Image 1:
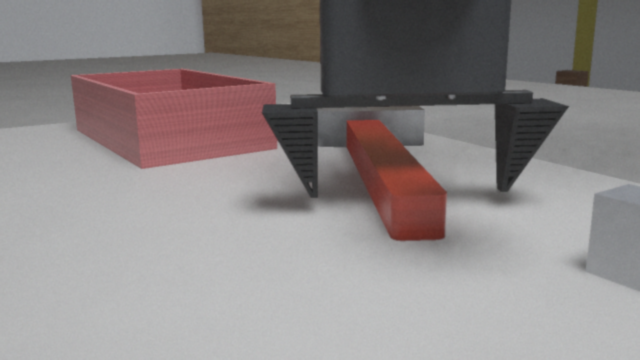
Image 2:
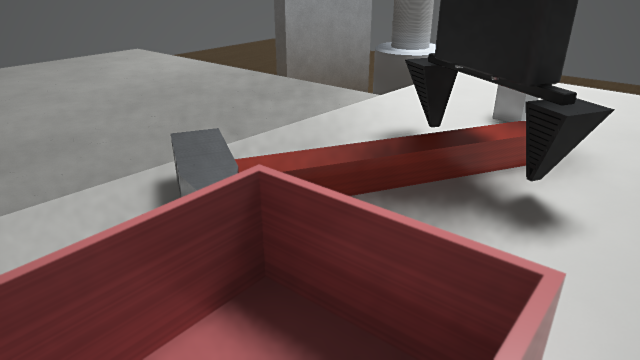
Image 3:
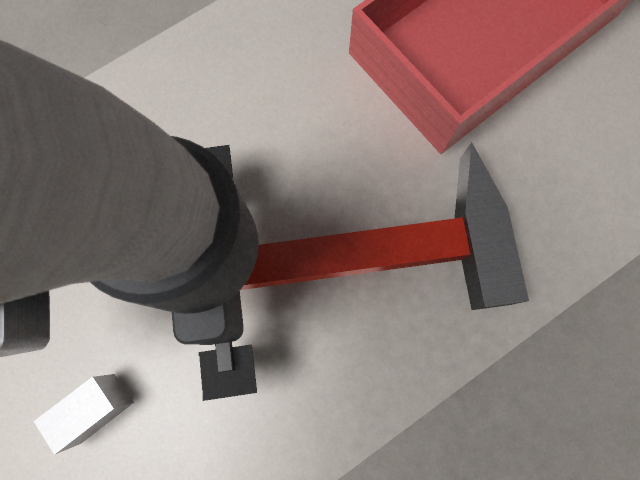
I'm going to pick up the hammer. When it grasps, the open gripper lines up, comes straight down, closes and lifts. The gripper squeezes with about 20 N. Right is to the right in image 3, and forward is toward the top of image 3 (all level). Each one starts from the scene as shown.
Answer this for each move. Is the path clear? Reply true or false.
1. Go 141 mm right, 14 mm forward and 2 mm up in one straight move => true
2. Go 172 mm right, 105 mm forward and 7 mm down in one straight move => false
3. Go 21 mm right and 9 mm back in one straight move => true
